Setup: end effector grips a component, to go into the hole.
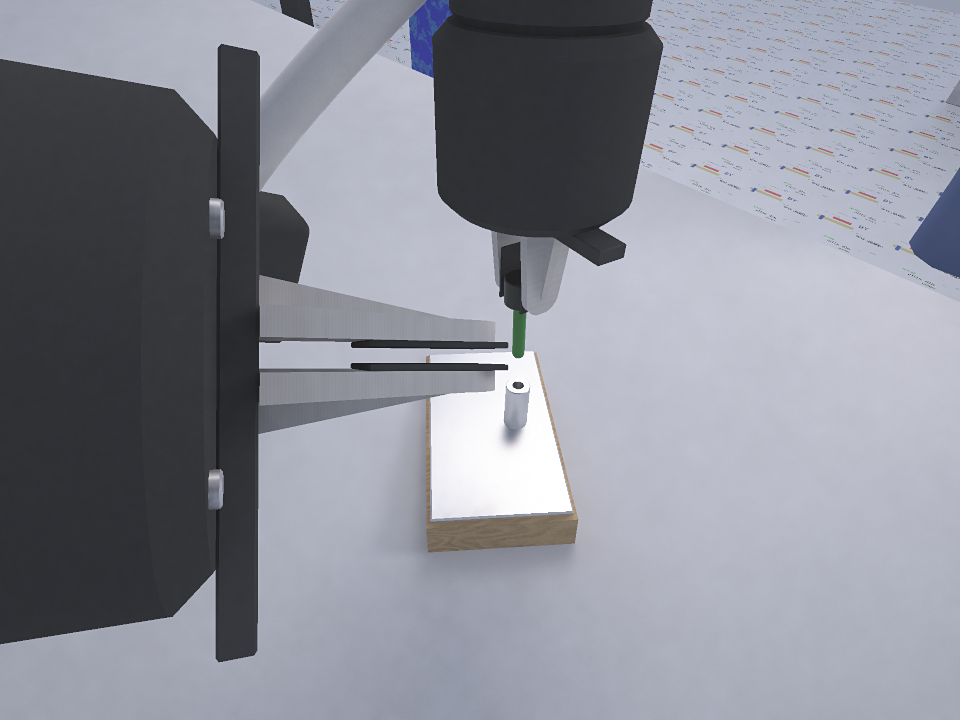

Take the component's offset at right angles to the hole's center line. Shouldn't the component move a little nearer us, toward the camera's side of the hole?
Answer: No

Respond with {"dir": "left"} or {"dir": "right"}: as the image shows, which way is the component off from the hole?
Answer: {"dir": "left"}

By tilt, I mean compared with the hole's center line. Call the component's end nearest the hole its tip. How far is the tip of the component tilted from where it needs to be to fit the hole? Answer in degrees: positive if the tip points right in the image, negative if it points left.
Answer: +2°

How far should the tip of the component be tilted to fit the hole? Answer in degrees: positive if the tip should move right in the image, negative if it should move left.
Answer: -2°

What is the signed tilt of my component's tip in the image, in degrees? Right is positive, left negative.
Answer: 2°
